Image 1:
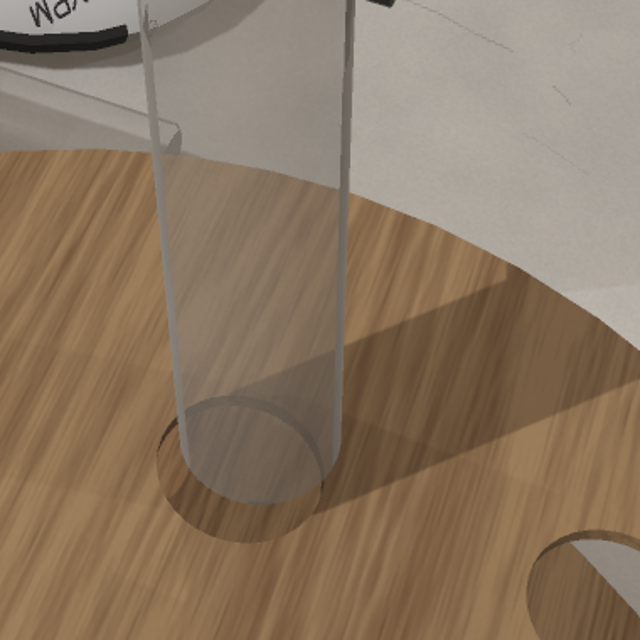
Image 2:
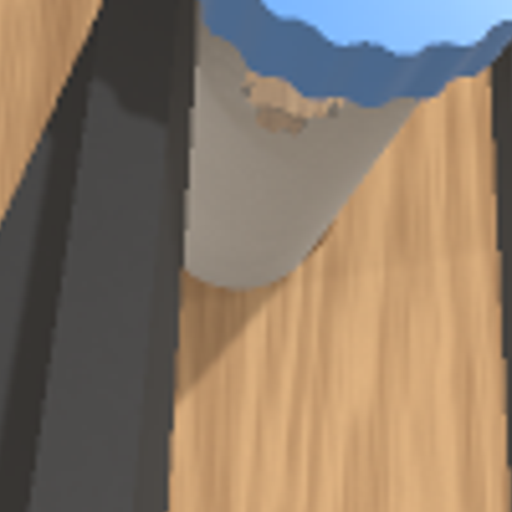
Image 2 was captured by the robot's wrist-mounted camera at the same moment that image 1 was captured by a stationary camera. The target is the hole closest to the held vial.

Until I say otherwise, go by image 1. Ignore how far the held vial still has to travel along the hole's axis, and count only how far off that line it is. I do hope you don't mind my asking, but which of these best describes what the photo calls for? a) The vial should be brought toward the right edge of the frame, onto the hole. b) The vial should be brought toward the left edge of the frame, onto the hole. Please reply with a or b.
b
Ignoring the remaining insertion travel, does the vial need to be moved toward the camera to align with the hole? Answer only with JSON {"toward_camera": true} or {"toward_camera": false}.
{"toward_camera": true}
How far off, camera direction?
2 mm too far from the camera.
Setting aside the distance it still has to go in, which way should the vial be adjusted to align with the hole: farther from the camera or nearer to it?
Nearer
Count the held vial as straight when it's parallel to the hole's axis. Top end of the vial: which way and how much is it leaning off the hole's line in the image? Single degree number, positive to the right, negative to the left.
-8.0°
